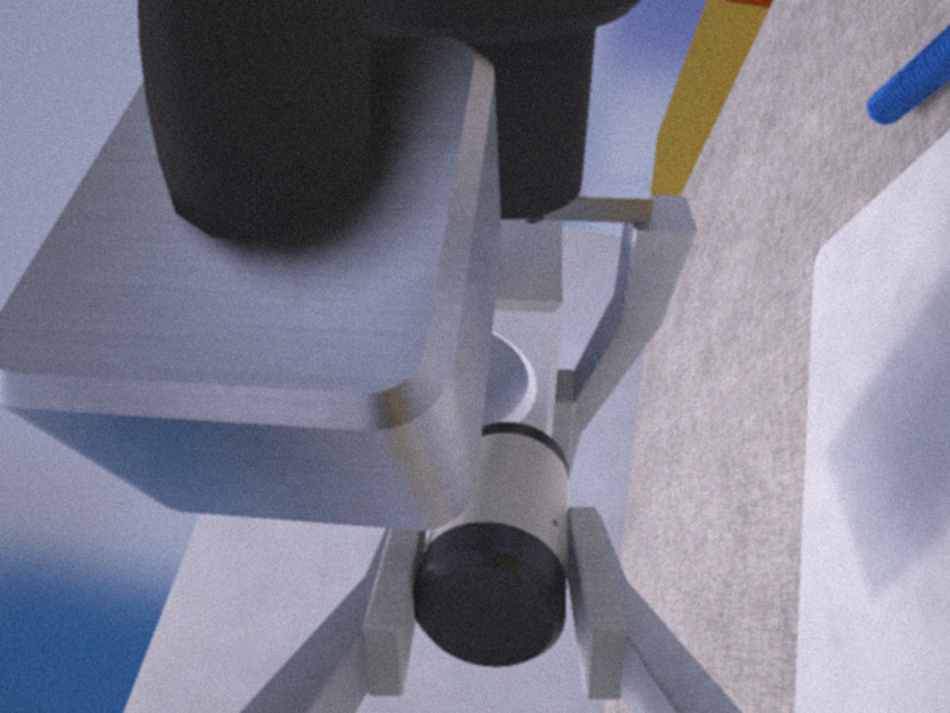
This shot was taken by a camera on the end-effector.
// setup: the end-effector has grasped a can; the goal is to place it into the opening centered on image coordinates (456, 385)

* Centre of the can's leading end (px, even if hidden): [511, 467]
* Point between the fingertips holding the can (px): [496, 533]
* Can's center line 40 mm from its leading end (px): [491, 588]
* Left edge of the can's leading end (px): [463, 458]
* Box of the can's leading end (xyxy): [463, 424, 561, 506]
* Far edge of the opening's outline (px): [452, 433]
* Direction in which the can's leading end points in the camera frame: [0.13, -0.41, 0.90]
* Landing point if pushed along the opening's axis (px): [514, 430]
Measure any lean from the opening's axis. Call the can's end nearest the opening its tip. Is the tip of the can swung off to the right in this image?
Yes.
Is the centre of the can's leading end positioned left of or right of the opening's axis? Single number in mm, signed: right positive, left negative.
16.6
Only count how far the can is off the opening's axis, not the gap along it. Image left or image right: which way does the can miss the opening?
Image right
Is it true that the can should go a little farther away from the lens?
No
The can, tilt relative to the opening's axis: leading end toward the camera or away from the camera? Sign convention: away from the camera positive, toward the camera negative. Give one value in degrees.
15.2
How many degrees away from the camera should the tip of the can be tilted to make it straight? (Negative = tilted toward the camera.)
-15.2°
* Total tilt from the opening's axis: 15.8 deg
